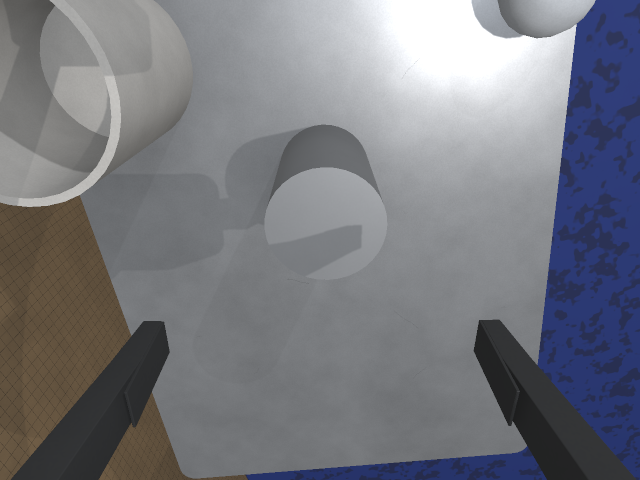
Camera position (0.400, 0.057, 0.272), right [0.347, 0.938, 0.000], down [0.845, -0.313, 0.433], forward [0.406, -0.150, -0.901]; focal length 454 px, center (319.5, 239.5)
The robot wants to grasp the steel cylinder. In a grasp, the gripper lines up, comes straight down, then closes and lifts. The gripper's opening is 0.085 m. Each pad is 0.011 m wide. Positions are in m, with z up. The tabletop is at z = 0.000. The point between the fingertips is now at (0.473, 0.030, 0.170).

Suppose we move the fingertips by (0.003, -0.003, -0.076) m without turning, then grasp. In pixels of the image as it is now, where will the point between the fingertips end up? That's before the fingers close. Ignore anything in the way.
(317, 233)

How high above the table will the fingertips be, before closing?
0.094 m

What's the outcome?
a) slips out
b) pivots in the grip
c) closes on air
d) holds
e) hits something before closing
c
